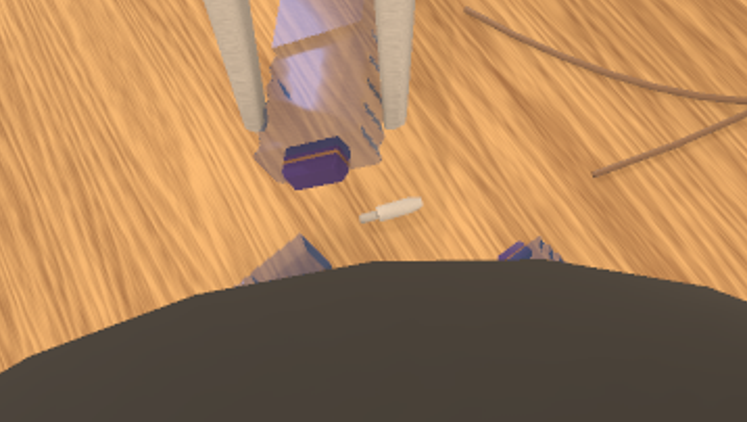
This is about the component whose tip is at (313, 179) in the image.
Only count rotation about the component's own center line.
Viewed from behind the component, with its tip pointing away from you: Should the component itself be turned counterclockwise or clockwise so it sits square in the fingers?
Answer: Counterclockwise
